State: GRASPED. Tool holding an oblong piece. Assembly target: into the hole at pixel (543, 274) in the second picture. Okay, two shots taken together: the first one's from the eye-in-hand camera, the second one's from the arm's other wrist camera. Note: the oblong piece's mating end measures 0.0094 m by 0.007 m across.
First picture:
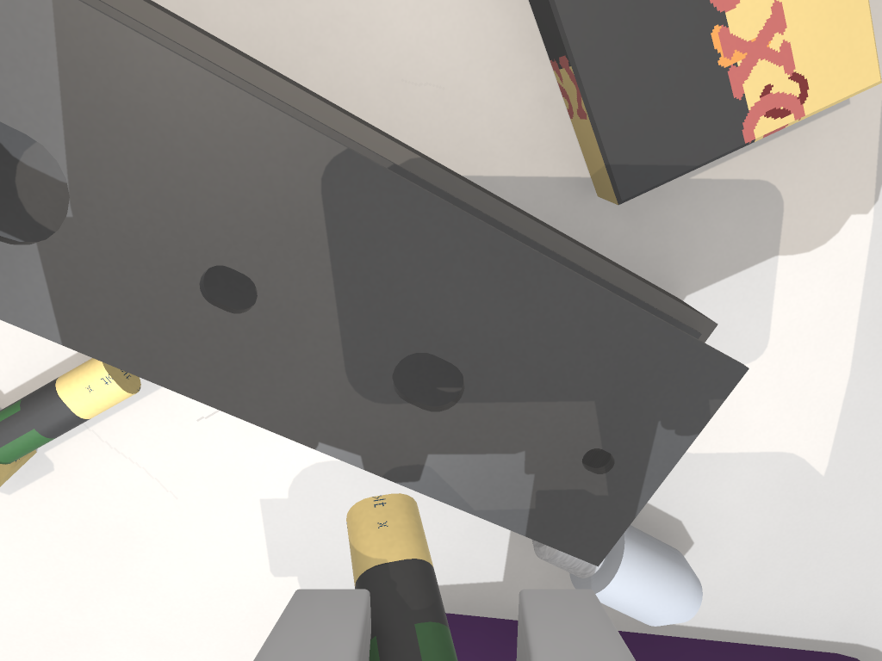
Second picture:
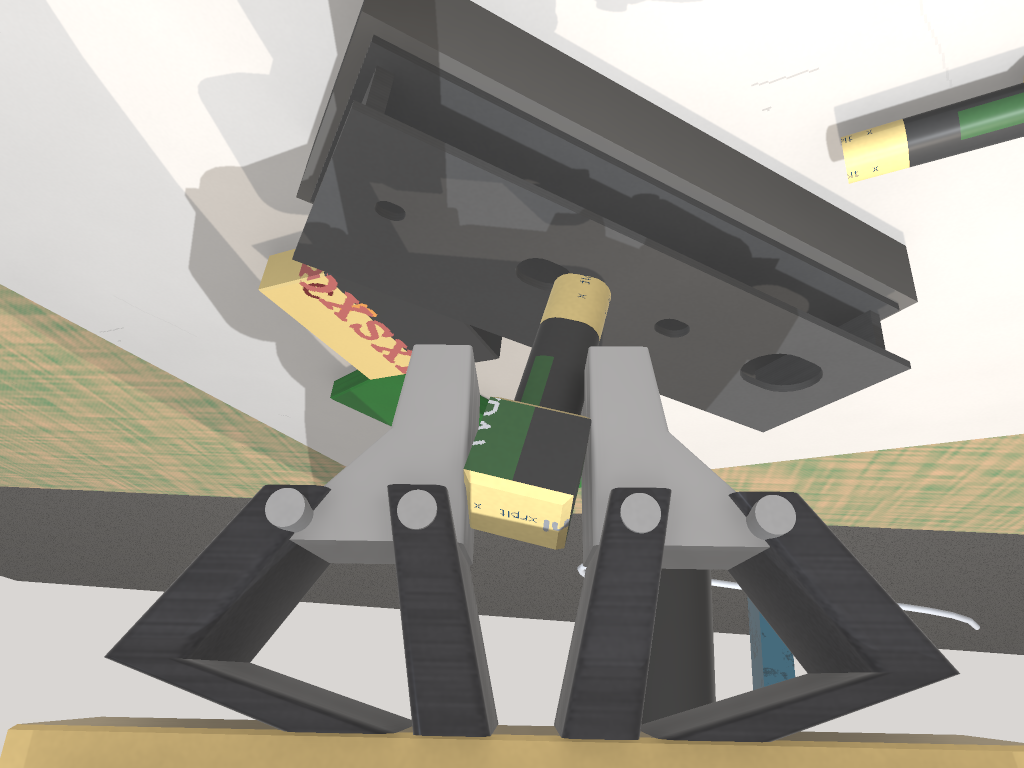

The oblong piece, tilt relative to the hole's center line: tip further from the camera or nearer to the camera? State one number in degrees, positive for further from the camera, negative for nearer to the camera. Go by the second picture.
+12

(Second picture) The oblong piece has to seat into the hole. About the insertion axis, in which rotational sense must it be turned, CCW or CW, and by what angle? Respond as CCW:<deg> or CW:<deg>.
CW:29

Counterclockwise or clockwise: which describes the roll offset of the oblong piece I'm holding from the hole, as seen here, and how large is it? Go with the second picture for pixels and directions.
Counterclockwise, 29°.

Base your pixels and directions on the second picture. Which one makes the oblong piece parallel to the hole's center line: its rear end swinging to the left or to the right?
right

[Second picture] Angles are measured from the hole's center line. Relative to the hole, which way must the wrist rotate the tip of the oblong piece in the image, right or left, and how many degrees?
Left, 9 degrees

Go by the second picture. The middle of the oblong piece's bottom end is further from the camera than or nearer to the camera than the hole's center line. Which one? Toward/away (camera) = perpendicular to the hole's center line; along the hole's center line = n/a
nearer

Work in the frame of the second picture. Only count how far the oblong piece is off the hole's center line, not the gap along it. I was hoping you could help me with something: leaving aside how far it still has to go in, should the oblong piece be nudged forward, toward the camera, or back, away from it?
back

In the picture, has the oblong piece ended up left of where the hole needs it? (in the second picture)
No

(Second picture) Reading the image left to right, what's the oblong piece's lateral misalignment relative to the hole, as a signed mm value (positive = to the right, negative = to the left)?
+6.8 mm

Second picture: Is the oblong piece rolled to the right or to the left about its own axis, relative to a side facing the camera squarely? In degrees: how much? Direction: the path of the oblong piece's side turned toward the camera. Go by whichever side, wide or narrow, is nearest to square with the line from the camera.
left, 7°

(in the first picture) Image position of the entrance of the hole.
[428, 382]

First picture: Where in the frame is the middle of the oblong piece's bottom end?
[382, 514]

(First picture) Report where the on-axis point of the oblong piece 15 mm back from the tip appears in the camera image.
[402, 618]

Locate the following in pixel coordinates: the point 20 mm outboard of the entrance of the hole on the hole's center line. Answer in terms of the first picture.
[437, 458]

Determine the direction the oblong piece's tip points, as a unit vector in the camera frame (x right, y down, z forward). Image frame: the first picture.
[-0.23, -0.52, 0.82]

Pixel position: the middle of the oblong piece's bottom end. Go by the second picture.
[581, 292]

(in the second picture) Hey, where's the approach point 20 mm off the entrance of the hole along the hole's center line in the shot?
[534, 367]

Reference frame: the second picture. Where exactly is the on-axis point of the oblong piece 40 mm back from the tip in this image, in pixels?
[518, 503]

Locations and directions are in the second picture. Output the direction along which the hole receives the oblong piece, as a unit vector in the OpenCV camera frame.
[0.10, -0.88, 0.47]

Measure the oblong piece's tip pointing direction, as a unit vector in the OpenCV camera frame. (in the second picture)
[0.25, -0.74, 0.62]

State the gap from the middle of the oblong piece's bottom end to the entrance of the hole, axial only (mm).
12.7 mm

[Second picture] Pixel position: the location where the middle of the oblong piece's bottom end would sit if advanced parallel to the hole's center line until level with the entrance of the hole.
[585, 230]

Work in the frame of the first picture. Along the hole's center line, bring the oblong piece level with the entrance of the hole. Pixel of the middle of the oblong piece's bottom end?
[384, 460]

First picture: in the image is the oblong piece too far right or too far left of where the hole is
too far left
